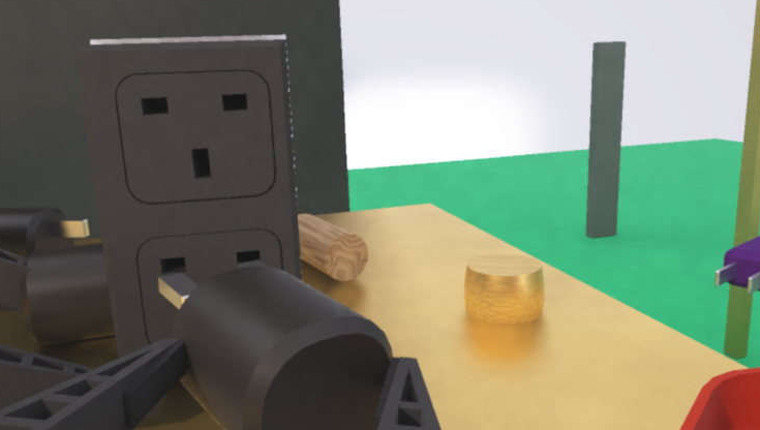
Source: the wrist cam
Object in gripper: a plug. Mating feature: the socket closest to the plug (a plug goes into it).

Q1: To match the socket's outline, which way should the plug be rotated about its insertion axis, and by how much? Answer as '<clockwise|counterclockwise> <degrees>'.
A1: counterclockwise 3
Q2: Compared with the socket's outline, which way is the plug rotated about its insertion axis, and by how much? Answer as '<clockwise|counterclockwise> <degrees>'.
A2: clockwise 3
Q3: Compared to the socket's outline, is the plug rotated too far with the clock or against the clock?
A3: with
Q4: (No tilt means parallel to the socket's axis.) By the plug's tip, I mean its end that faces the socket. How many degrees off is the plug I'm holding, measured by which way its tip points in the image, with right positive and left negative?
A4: -25°
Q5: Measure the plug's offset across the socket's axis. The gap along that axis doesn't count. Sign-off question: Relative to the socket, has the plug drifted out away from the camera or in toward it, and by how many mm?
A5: In toward the camera, 2.2 mm
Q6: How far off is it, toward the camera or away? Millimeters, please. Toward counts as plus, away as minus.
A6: +2.2 mm
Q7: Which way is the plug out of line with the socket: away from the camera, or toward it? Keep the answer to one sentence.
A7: It is out of line toward the camera.
